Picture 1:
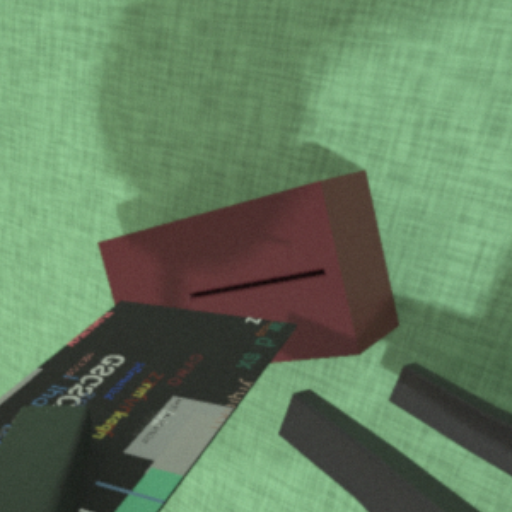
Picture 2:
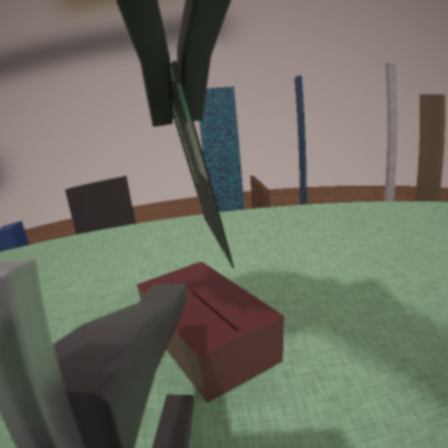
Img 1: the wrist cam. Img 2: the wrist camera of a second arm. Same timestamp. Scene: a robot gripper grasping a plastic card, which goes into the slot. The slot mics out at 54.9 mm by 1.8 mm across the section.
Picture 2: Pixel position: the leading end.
(217, 240)
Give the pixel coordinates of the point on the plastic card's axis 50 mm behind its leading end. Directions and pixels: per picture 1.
(105, 410)
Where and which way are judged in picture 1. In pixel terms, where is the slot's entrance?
(251, 285)
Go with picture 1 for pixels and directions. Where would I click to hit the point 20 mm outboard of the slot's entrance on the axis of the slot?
(219, 298)
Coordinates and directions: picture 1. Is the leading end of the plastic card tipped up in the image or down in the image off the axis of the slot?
up
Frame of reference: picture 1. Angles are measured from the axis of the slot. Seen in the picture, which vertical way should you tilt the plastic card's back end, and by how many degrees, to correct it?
Up, 13.0°
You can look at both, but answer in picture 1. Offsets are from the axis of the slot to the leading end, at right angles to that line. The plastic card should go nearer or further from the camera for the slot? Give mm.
Further, 13.8 mm.
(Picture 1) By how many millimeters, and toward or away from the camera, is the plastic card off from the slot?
13.8 mm toward the camera.
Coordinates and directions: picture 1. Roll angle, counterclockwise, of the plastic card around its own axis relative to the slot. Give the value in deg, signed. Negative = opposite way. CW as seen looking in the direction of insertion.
-17.4
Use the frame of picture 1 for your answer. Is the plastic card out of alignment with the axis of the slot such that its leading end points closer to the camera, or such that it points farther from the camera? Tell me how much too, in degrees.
farther, 2.2 degrees
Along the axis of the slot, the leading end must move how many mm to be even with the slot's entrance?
47.7 mm
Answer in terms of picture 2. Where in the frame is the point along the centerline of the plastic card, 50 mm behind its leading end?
(189, 145)
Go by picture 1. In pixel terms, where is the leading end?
(203, 312)
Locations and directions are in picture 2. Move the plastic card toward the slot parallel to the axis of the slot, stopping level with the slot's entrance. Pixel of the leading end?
(226, 318)
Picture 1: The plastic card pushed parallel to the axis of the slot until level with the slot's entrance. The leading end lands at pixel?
(285, 276)
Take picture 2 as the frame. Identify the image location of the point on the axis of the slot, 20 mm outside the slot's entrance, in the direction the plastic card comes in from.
(208, 279)
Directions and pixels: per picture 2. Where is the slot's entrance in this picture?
(212, 308)
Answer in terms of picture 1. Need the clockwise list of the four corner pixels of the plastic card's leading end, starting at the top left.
(125, 300), (292, 322), (292, 325), (125, 303)
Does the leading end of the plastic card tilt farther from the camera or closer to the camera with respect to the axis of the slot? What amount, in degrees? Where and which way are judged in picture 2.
farther, 9.8 degrees
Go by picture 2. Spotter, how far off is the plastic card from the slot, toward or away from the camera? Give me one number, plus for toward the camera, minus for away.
+12.0 mm
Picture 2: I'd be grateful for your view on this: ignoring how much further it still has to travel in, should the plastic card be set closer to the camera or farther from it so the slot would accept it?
farther
